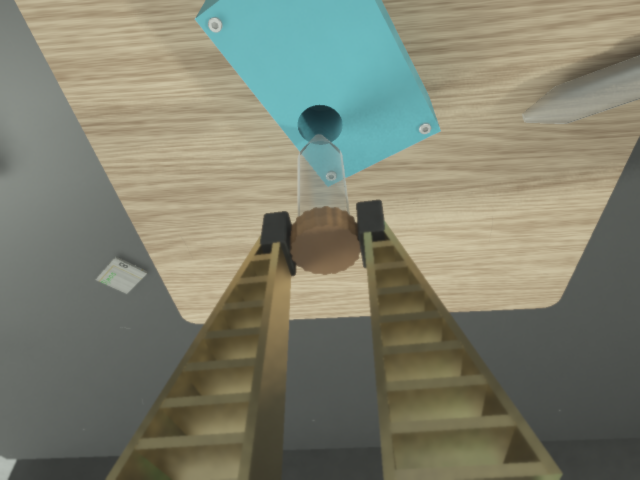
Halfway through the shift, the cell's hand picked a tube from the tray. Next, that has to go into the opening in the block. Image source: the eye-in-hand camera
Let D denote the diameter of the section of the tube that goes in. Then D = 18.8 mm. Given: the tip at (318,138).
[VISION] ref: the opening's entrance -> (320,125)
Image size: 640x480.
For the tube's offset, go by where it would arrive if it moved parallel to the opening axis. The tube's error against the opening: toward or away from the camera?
Away
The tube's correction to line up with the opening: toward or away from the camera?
Toward
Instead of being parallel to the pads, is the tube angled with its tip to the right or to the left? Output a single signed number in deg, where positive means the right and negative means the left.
-3
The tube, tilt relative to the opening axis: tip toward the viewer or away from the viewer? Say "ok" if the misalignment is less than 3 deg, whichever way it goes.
ok
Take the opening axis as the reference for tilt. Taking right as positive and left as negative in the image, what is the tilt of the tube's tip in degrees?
-3°
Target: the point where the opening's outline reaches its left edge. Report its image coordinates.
(297,125)
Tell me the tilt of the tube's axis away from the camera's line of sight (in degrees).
31
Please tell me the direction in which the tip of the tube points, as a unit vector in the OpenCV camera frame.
[-0.04, -0.70, 0.72]
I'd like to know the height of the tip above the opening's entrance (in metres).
0.006
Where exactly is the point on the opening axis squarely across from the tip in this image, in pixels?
(320,132)
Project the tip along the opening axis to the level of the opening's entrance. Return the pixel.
(319,132)
